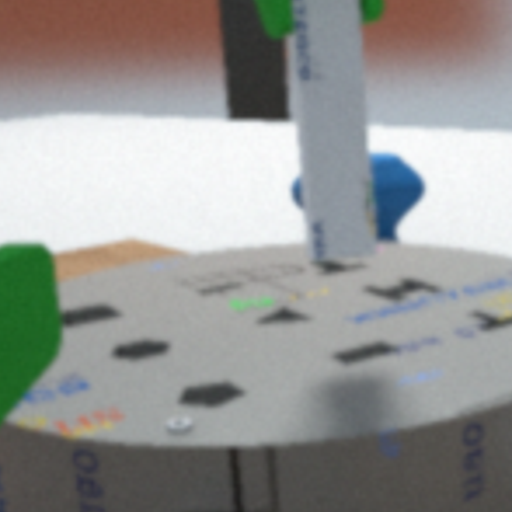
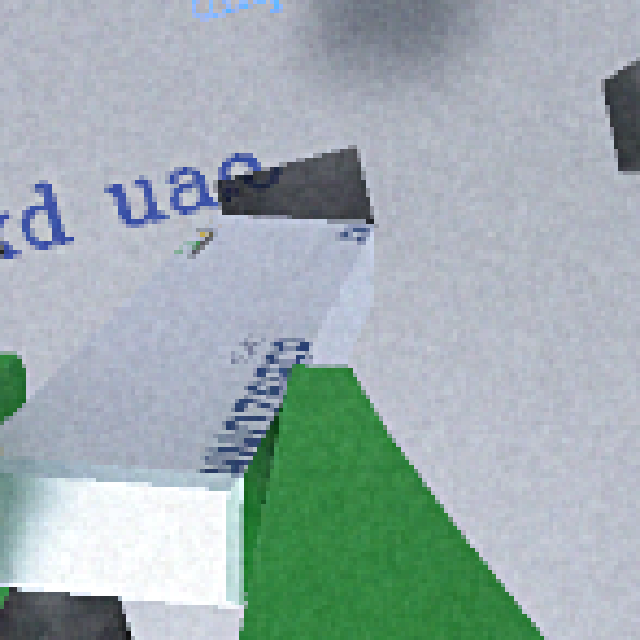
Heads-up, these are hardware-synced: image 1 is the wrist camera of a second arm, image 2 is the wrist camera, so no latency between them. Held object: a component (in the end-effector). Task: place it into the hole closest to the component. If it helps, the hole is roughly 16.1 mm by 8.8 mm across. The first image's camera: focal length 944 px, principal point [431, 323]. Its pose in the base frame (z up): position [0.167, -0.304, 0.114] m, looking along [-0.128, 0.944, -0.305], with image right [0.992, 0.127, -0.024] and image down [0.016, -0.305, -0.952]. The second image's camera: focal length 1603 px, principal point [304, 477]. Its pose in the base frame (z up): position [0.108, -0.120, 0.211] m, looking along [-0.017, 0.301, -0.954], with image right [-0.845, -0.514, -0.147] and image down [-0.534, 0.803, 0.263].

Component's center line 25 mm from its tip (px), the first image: [333, 150]
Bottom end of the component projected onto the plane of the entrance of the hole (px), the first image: [347, 352]
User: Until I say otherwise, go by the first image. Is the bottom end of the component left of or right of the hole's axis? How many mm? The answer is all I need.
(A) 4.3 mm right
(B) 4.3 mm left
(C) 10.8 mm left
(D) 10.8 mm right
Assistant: B
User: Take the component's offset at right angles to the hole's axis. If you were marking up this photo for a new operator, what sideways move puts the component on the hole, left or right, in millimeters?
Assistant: Right, 4.3 mm
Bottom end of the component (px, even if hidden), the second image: [294, 258]
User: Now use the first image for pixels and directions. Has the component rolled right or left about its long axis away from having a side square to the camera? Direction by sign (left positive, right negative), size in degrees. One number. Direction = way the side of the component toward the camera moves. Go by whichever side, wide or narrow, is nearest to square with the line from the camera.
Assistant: -16
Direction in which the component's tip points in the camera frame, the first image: [0.06, 0.97, 0.23]
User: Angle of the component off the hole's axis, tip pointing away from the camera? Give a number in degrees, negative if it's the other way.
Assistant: -5
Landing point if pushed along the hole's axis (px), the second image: [328, 228]
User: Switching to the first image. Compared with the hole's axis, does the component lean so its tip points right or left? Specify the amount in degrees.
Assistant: 2° right
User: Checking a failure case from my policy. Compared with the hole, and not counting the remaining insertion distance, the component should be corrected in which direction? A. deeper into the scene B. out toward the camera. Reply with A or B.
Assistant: B
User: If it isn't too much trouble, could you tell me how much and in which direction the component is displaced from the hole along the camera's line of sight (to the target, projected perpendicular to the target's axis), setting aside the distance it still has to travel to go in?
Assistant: 1.2 mm away from the camera
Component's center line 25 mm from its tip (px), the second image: [246, 328]
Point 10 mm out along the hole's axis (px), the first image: [363, 313]
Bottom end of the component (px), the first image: [342, 256]
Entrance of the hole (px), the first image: [365, 352]
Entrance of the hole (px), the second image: [294, 204]
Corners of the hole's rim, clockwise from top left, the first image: [327, 355], [381, 341], [402, 349], [347, 365]
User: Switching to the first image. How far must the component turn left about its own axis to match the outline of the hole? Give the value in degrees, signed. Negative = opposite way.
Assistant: -16
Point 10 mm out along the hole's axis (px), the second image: [279, 214]
